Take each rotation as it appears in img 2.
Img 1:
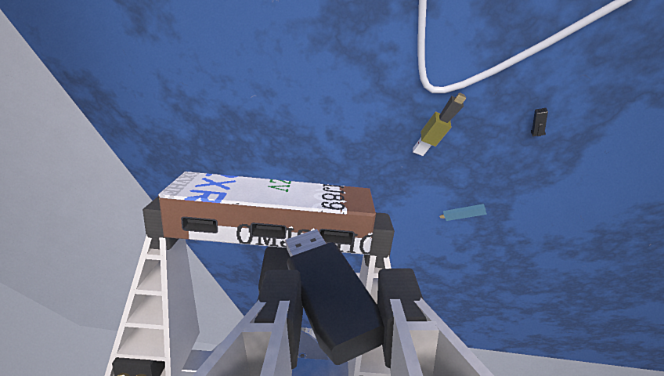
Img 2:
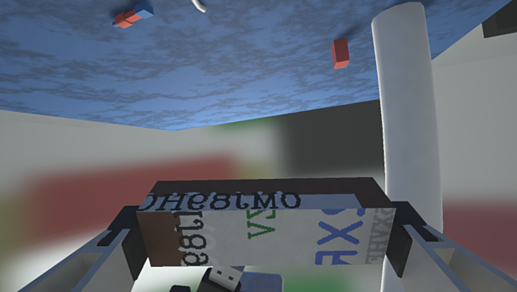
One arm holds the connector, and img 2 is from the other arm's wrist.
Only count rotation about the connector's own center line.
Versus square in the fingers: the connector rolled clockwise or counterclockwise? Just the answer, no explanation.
clockwise
